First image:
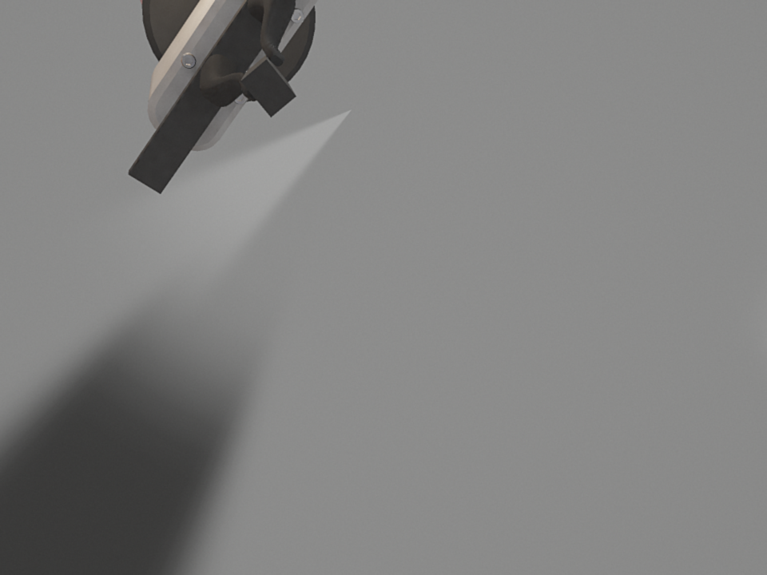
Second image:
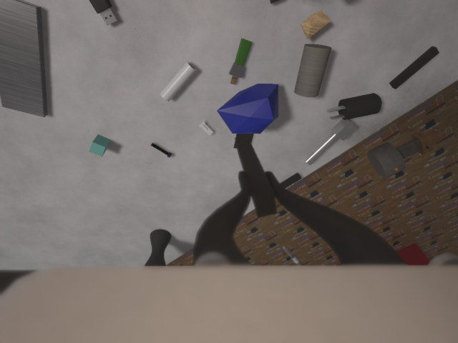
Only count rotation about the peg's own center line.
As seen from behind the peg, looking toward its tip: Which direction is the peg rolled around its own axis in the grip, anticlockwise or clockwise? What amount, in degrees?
Anticlockwise, 14 degrees
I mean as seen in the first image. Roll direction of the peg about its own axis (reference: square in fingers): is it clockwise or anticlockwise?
Clockwise
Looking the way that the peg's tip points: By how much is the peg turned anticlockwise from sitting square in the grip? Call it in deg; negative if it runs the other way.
+14
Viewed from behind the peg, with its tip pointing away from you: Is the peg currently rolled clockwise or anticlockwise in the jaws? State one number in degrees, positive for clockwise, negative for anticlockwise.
-14
